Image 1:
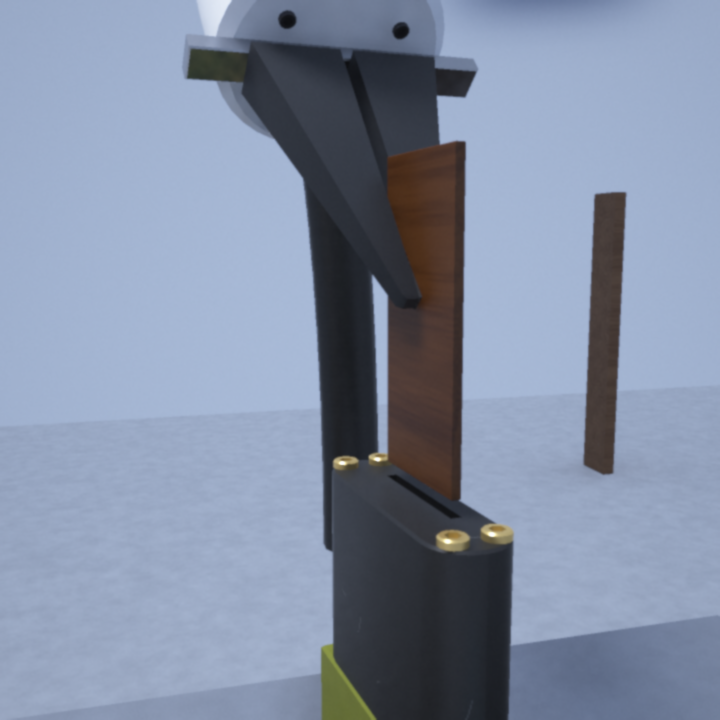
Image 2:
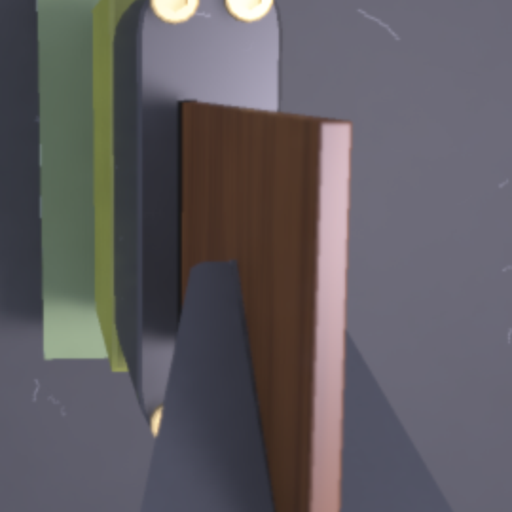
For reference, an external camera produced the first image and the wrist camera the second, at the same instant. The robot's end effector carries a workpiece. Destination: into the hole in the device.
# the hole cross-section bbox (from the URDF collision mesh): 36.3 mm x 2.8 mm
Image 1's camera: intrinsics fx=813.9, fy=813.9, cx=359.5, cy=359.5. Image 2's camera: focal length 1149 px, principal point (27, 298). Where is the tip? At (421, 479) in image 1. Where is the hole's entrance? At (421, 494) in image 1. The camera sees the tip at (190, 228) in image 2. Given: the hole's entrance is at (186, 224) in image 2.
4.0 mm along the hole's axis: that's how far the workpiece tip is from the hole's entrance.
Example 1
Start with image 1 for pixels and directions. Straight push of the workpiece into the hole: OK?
Yes. It's lined up and straight, so push it straight in.
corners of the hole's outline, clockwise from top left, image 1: (386, 475), (396, 474), (462, 517), (450, 518)
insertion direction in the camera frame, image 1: [0.00, 0.99, 0.15]
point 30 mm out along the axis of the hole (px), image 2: (218, 254)
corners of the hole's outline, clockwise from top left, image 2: (177, 100), (197, 99), (195, 344), (176, 345)
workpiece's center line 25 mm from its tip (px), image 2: (218, 254)
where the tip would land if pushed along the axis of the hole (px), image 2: (187, 224)
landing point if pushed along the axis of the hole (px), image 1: (421, 494)
